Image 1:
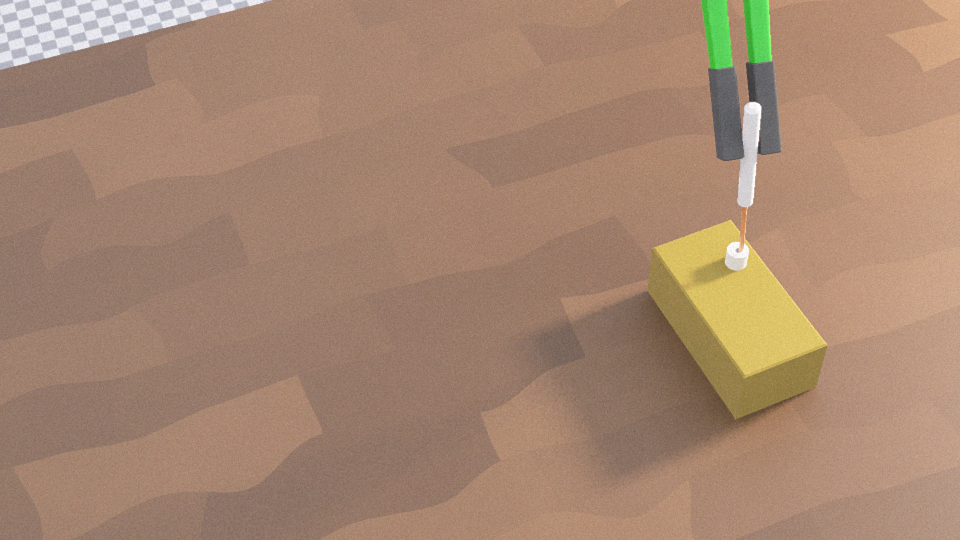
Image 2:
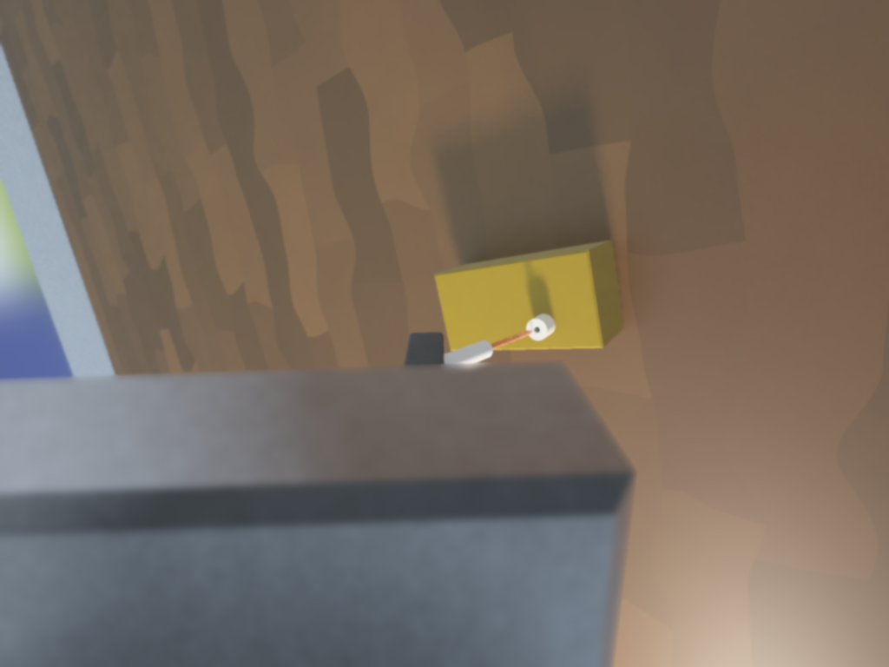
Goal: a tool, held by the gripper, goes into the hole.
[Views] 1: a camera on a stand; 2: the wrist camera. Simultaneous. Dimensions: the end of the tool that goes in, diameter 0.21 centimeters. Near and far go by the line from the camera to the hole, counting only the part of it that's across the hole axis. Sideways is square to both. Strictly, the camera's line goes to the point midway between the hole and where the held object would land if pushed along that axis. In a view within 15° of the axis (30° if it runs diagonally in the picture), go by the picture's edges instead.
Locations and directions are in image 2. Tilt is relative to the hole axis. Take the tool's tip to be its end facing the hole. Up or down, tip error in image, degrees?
Down 6°
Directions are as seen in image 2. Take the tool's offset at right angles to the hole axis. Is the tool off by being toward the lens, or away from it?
Away from the lens, 1.8 mm.
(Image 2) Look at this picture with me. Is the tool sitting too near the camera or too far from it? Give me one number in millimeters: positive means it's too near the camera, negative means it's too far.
-1.8 mm
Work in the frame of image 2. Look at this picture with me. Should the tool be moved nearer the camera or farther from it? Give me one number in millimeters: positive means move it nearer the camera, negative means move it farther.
+1.8 mm
